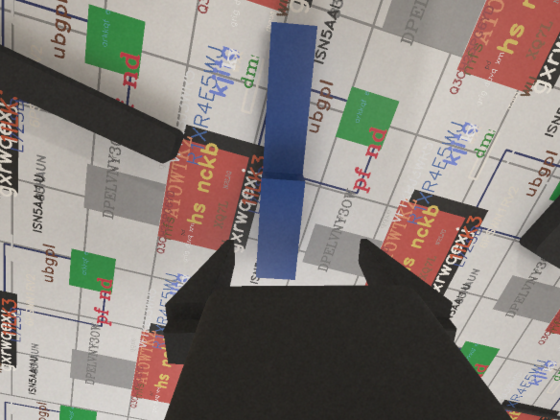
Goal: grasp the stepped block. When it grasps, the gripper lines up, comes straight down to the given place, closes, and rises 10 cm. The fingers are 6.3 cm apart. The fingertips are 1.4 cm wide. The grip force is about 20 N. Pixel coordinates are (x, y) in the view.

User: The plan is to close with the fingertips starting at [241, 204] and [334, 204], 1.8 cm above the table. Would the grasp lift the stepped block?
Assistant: Yes
